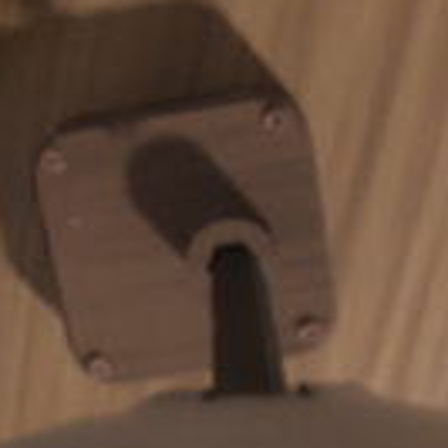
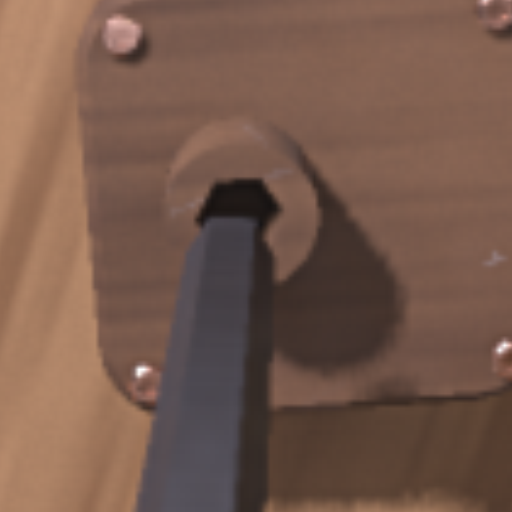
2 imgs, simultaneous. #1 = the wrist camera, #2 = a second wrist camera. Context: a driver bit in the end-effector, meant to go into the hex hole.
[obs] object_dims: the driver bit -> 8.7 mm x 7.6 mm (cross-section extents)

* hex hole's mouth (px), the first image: [232, 265]
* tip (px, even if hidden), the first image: [237, 274]
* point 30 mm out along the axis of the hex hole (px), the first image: [231, 327]
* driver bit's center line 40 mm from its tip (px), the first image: [247, 364]
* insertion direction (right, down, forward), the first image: [-0.10, -0.35, 0.93]
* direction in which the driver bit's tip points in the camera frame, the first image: [-0.13, -0.33, 0.94]
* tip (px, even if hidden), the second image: [231, 252]
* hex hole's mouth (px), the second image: [240, 217]
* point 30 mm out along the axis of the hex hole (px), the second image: [241, 325]
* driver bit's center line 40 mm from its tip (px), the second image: [209, 440]
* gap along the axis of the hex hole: 8.3 mm
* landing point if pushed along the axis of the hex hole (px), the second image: [231, 226]
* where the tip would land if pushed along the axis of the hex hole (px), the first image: [237, 259]
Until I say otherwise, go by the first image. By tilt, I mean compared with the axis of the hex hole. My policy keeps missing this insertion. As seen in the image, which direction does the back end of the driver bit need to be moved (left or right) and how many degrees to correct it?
Left, 1.9 degrees
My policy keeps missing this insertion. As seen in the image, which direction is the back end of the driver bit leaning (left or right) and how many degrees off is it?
Right, 1.9 degrees
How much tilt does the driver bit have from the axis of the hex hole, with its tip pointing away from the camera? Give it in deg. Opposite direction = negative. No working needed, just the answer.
1.2
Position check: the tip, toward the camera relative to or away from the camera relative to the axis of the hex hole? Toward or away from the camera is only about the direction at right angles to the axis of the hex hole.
toward
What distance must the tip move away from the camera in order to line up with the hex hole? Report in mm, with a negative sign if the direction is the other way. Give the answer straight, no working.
1.1
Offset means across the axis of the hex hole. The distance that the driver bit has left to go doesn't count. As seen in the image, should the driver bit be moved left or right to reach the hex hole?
Left
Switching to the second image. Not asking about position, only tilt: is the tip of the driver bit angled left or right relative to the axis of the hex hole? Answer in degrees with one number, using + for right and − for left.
2.0
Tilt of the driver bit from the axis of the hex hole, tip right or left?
right
